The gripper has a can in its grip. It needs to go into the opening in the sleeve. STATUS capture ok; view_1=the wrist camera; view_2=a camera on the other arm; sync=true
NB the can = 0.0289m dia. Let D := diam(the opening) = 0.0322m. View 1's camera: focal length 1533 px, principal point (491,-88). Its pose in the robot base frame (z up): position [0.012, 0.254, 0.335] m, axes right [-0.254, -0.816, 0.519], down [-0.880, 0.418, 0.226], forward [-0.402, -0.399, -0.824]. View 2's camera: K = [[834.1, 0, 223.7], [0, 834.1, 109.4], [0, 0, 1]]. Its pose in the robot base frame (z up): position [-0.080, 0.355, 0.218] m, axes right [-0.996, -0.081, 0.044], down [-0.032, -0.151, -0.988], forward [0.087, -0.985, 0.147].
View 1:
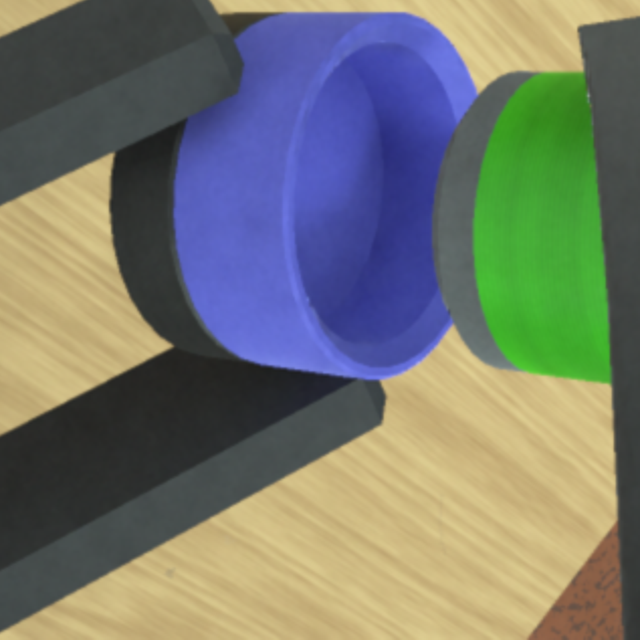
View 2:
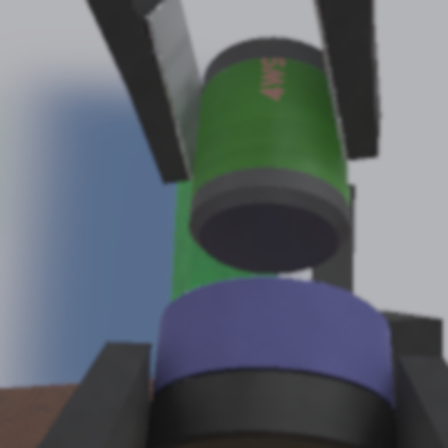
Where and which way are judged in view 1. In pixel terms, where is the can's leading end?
(500,216)

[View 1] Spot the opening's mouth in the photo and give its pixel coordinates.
(399,192)

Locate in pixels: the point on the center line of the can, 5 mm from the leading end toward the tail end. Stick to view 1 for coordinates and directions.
(544,219)

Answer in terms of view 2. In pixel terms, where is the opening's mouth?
(273,330)

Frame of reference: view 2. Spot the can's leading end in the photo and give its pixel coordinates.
(268,241)

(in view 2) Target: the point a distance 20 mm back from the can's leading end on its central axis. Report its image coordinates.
(271,150)

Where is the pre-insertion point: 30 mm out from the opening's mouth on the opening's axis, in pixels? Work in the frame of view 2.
(276,183)

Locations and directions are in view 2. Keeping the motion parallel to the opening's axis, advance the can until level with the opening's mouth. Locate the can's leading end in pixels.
(266,319)

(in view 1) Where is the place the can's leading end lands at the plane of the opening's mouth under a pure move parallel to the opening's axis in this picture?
(377,207)

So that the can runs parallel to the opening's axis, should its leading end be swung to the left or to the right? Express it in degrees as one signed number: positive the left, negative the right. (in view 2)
0.0

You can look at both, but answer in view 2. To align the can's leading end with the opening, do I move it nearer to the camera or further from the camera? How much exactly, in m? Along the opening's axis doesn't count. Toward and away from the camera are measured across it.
0.0040 m further

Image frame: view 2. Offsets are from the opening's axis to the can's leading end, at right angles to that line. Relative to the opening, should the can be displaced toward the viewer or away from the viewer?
Away from the viewer

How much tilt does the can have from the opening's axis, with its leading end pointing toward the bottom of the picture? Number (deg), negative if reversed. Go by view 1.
0.0
